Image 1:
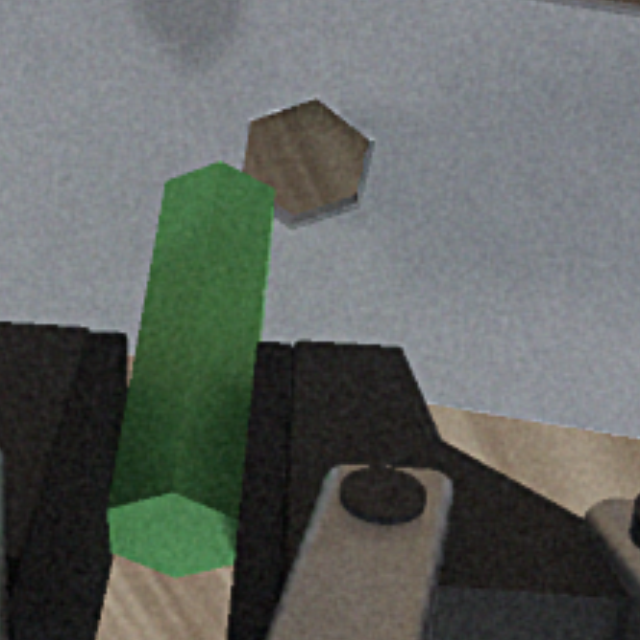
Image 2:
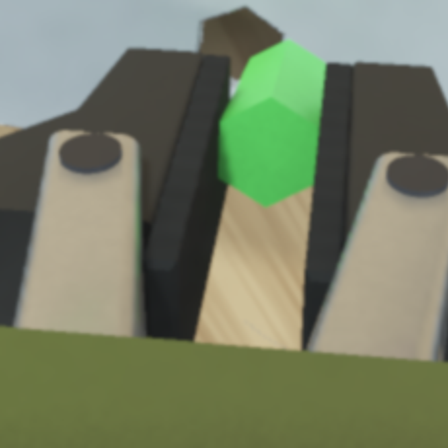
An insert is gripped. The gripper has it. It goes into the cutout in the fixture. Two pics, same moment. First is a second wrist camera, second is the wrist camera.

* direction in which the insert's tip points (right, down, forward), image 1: [0.11, -0.74, 0.66]
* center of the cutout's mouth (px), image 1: [304, 164]
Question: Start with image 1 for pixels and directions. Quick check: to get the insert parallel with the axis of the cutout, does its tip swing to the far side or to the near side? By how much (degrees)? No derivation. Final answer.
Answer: 19 degrees to the far side
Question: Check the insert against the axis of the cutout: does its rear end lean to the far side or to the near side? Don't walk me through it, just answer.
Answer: far side
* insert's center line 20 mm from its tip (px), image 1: [192, 408]
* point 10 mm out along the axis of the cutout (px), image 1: [301, 215]
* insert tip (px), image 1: [219, 207]
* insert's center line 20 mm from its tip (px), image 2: [276, 123]
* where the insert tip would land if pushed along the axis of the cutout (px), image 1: [226, 168]
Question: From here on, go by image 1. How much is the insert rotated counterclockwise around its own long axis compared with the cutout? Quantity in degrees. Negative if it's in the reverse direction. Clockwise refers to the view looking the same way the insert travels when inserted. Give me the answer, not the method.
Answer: 7
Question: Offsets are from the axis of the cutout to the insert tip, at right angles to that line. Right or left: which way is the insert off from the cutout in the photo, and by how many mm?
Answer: Left, 6.2 mm
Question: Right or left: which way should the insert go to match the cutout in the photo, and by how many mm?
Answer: Right, 6.2 mm
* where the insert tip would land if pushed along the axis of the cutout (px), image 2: [292, 47]
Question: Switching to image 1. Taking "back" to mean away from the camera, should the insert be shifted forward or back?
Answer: forward
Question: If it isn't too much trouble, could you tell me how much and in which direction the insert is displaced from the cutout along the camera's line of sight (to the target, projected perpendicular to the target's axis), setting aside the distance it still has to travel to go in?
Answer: 1.1 mm away from the camera
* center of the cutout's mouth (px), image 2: [239, 49]
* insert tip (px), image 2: [287, 81]
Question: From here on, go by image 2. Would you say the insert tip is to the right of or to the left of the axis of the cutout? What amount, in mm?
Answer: 6.0 mm right
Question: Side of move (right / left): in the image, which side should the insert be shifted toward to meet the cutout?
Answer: Left
